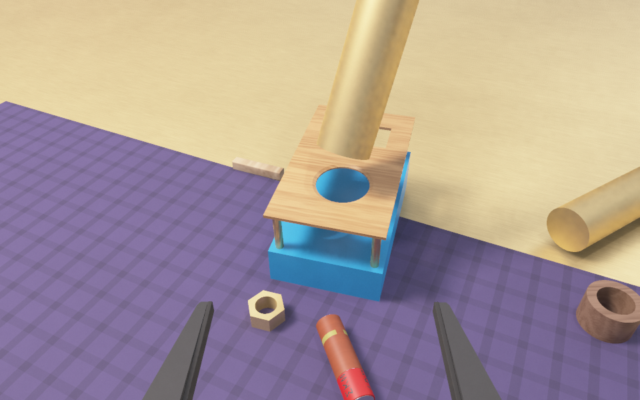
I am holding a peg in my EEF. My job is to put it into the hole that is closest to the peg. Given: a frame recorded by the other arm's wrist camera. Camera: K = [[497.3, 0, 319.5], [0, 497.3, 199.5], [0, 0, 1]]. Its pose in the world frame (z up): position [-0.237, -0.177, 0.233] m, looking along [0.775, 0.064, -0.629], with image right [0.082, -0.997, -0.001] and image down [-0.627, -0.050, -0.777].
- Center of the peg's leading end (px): (343, 150)
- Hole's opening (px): (342, 183)
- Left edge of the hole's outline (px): (315, 182)
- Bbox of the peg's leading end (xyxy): [316, 141, 369, 160]
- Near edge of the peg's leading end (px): (346, 157)
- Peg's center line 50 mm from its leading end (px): (369, 60)
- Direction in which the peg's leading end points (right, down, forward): [-0.27, 0.92, 0.30]
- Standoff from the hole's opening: 24.0 mm
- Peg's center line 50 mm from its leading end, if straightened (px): (344, 68)
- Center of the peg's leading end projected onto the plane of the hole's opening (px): (342, 182)
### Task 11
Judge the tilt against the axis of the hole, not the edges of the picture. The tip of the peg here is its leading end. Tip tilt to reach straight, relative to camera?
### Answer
26° away from the camera.
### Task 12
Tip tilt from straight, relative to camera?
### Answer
26° toward the camera.
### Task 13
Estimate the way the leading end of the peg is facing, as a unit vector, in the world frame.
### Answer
[-0.36, 0.24, -0.90]
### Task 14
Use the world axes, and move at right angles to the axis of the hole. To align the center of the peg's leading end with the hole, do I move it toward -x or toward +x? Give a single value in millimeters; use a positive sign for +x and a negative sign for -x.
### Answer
0.0
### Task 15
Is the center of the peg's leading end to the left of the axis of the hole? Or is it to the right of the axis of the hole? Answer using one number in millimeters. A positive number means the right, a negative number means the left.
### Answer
0.0
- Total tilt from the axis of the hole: 30°
